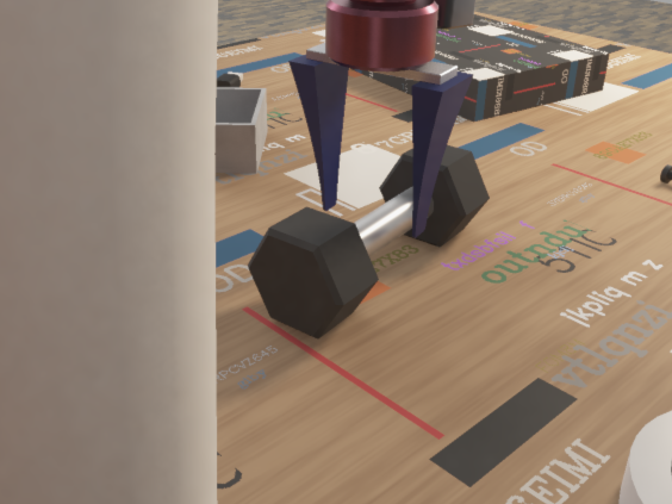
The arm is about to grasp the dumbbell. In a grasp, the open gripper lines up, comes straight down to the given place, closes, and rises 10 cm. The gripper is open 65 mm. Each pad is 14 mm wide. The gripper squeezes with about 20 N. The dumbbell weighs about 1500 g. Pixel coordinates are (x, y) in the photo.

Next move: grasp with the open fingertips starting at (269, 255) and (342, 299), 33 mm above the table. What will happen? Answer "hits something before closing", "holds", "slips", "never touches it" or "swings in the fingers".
hits something before closing
